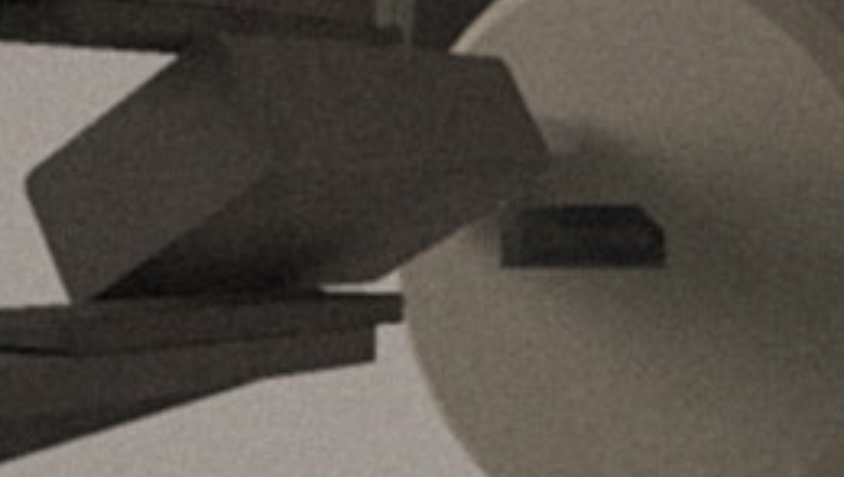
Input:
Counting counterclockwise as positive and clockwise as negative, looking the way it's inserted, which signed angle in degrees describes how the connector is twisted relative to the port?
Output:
28°
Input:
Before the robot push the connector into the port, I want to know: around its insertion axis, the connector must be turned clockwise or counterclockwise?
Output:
Clockwise
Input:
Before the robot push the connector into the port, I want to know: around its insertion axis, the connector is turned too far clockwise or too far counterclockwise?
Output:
Too far counterclockwise
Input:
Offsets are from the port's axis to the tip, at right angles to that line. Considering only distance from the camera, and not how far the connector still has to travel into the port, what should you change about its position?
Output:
Move it closer to the camera
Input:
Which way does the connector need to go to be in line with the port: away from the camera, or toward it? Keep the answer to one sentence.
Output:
It needs to go toward the camera.
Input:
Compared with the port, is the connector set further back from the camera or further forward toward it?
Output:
Further back
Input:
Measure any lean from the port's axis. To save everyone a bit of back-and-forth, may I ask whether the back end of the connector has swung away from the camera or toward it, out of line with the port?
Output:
Toward
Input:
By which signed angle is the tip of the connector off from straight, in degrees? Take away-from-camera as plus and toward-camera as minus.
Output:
+4°
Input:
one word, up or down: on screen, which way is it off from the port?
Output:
up
